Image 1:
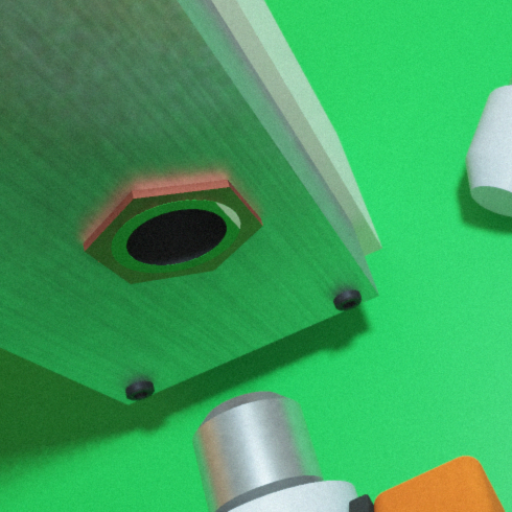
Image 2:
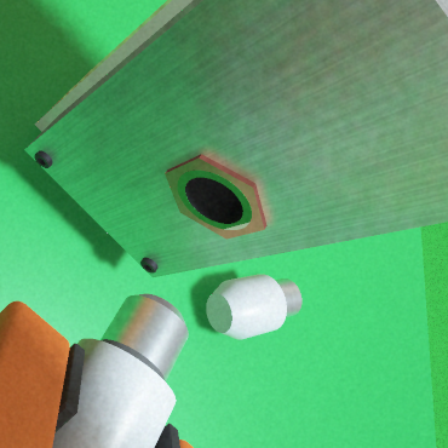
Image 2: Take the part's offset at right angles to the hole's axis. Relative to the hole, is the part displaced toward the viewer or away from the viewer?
Away from the viewer
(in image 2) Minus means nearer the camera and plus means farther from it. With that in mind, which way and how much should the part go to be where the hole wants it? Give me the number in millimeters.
-1.3 mm
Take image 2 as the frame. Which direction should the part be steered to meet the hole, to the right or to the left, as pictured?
It should be steered to the left.
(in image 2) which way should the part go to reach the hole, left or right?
left
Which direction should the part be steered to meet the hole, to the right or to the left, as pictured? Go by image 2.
It should be steered to the left.
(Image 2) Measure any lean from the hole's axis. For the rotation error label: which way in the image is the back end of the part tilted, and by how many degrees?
Right, 2°
